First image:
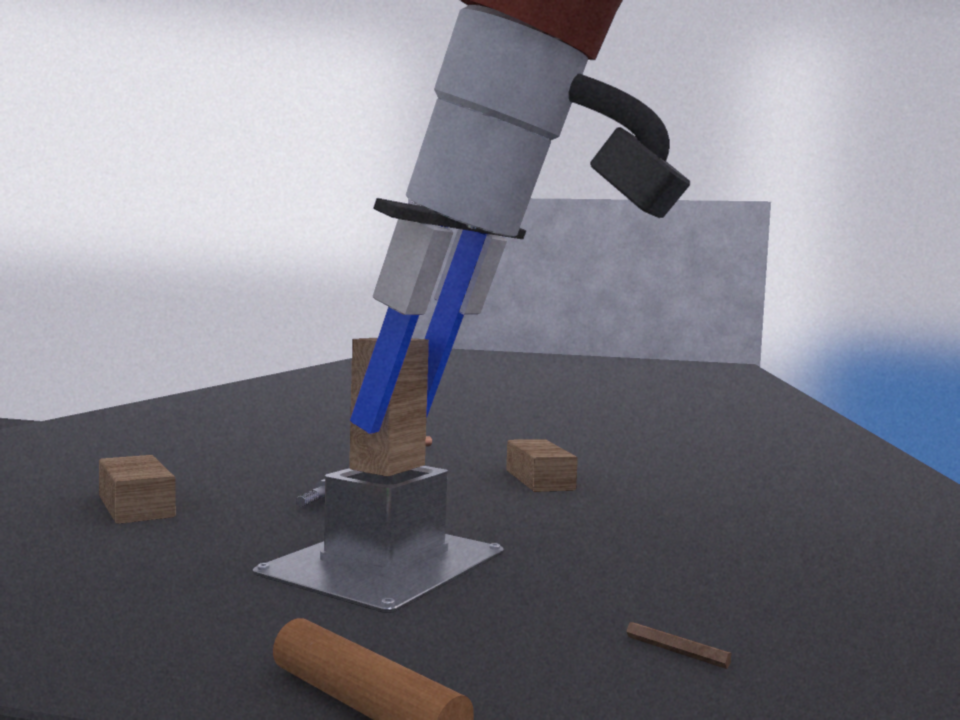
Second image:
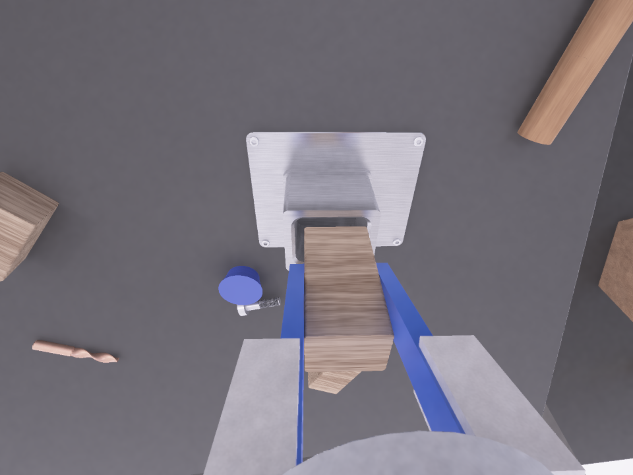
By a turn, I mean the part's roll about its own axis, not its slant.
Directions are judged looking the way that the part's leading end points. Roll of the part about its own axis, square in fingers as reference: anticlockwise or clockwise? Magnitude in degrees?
0°

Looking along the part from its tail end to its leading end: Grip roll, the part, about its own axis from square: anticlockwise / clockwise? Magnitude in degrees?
0°

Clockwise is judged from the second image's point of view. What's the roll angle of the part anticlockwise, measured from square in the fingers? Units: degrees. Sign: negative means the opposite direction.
0
